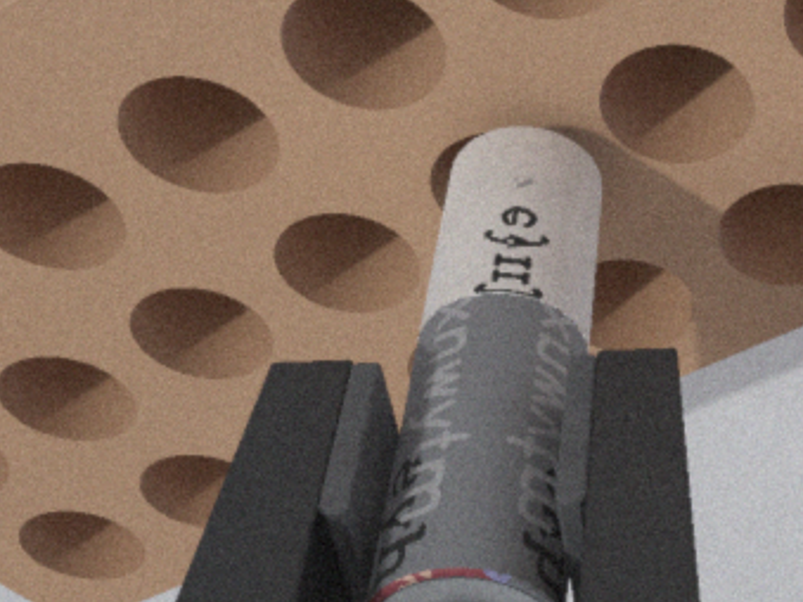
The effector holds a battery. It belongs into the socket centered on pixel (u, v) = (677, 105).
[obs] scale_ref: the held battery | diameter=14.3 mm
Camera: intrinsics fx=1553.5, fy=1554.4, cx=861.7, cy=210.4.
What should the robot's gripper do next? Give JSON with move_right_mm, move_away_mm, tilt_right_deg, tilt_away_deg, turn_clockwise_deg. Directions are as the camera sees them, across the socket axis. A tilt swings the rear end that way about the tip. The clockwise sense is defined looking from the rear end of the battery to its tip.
{"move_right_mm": 13.2, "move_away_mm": -9.0, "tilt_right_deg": -1, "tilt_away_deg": 2, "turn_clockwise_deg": 0}

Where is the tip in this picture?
(527, 181)

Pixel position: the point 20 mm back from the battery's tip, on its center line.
(506, 331)

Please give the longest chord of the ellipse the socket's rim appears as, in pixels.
155

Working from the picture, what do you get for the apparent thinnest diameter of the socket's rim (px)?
118

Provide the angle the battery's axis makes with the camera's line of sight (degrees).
41

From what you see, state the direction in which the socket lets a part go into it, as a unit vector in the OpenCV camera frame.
[-0.04, -0.69, 0.72]

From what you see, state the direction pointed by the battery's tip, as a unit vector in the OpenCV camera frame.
[-0.07, -0.66, 0.74]

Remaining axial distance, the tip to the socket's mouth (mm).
3.5 mm

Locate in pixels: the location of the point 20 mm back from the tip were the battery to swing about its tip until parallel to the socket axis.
(501, 337)

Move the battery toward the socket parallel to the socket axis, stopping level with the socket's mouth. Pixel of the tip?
(531, 157)

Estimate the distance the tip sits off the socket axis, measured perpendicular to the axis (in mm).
16.0
